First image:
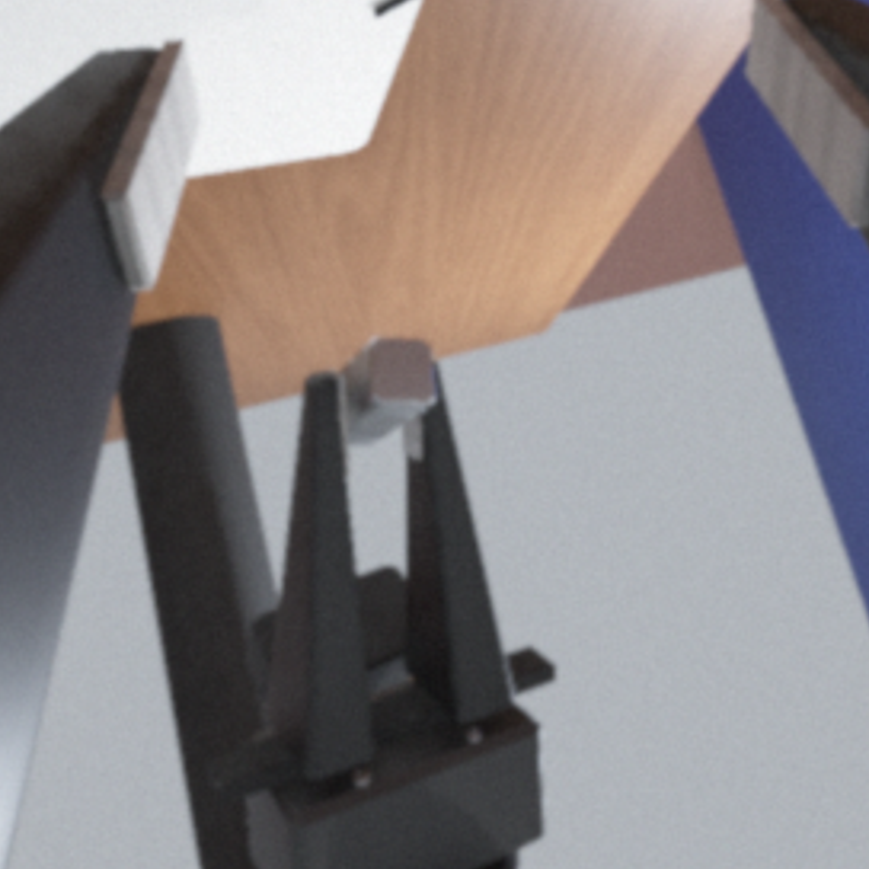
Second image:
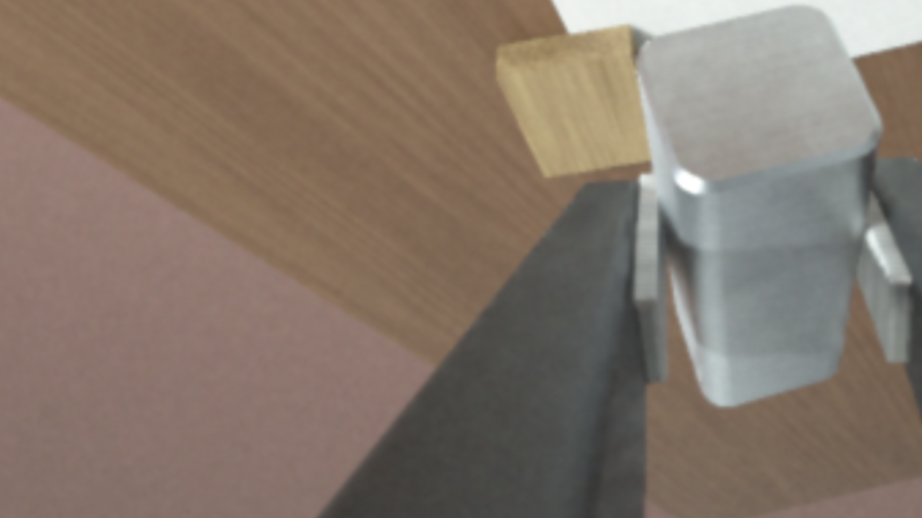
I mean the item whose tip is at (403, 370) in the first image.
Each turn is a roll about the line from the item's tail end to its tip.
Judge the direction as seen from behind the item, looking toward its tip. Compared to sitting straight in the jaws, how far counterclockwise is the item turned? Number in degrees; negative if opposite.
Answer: +11.7
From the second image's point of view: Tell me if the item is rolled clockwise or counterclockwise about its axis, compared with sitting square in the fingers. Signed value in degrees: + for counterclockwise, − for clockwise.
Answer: +11.7
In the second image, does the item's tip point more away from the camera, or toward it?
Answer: Away
